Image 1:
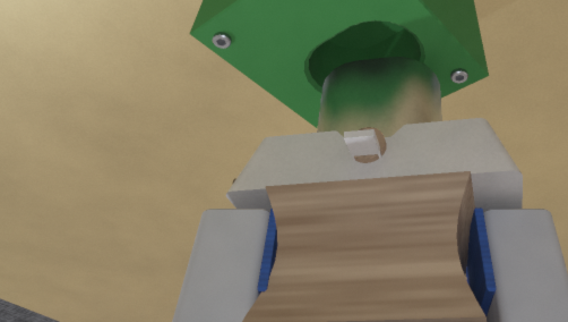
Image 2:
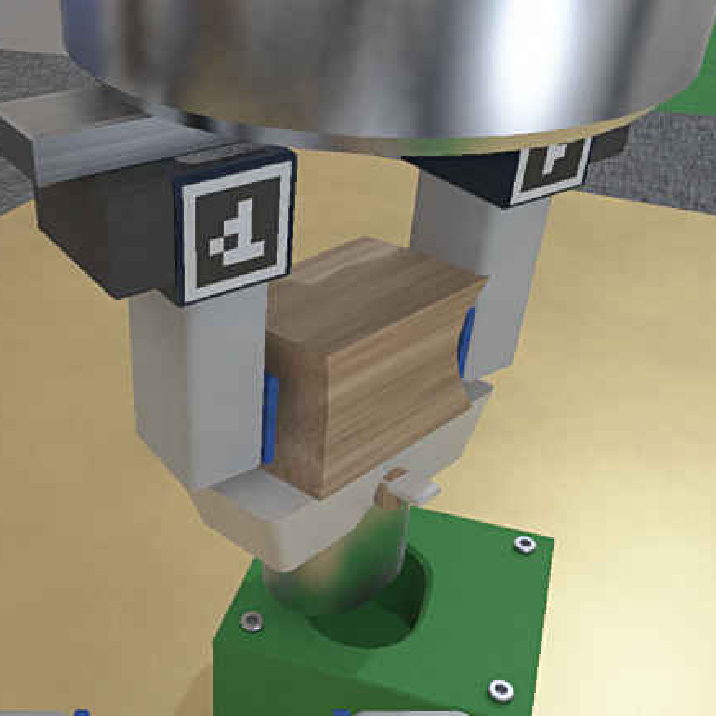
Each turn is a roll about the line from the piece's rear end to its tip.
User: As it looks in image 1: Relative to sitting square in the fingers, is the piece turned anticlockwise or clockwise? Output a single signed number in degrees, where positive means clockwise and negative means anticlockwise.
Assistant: -11

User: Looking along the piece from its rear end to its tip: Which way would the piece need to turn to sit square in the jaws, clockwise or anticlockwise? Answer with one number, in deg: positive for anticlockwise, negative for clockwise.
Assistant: -11

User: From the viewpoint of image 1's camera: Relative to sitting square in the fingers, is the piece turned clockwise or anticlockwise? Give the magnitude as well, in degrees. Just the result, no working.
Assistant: Anticlockwise, 11°

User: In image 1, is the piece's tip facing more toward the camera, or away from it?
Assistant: Away

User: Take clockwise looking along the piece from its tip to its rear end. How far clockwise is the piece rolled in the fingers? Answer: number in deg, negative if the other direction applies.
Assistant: 11
